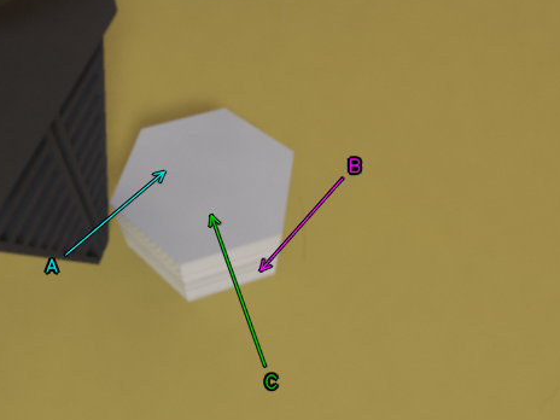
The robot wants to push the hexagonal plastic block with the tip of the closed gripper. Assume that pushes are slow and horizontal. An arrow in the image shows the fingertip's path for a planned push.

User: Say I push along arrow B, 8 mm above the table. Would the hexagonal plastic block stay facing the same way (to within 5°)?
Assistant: No.
